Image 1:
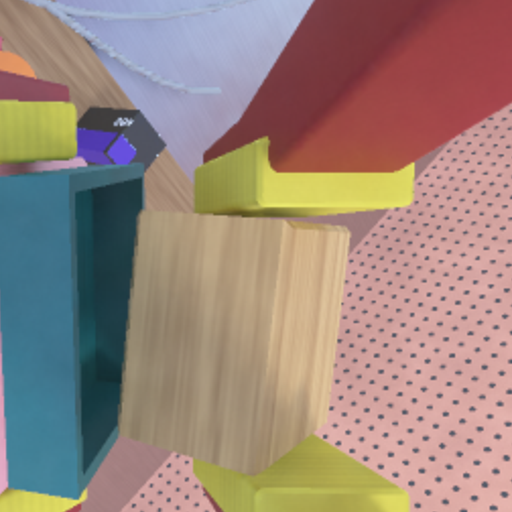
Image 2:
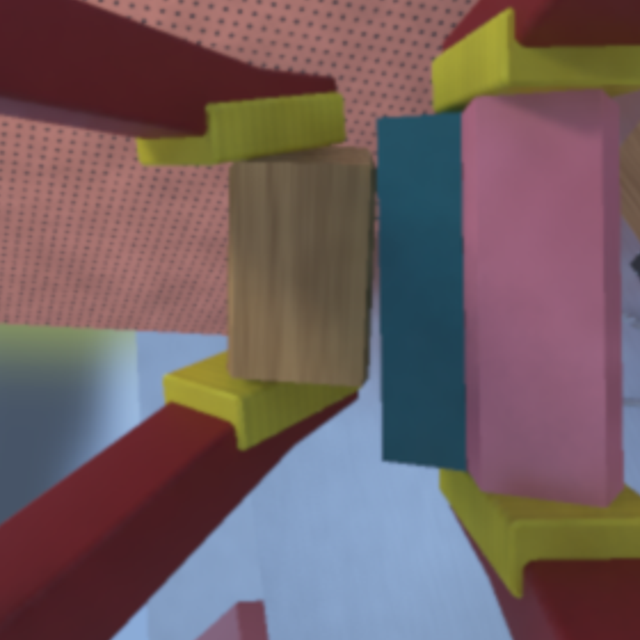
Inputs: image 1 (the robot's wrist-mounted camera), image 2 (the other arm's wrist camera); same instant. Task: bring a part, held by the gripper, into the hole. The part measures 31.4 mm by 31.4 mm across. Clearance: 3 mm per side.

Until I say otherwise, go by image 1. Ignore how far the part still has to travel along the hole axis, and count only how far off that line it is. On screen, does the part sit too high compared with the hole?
No

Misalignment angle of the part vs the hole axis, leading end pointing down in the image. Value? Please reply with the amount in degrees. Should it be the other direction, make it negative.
-6

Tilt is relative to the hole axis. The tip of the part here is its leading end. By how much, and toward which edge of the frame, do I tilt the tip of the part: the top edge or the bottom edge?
6° toward the bottom edge

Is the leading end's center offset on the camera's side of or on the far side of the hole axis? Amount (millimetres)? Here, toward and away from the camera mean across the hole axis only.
Far side, 6 mm

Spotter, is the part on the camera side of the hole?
No

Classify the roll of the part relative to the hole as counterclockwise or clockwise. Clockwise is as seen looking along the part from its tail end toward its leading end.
Clockwise

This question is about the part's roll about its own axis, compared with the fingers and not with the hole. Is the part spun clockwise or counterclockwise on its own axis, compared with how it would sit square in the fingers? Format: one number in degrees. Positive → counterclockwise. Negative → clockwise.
0

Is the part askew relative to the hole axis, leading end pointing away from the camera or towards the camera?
Away
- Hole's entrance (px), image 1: [116, 307]
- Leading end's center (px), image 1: [173, 314]
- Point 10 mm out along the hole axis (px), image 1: [183, 310]
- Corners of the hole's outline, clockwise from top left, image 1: [74, 192], [141, 177], [144, 385], [82, 476]
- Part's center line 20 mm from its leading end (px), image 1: [309, 338]
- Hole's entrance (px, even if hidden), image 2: [411, 272]
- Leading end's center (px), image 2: [370, 254]
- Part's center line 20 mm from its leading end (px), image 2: [244, 249]
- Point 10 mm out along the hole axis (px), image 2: [344, 271]
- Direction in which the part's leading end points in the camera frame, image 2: [0.99, 0.03, -0.15]
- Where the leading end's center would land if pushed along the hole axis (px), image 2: [418, 255]
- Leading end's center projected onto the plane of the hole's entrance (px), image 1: [125, 312]

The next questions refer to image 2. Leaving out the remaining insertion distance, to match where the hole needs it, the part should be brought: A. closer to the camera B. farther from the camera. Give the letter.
A
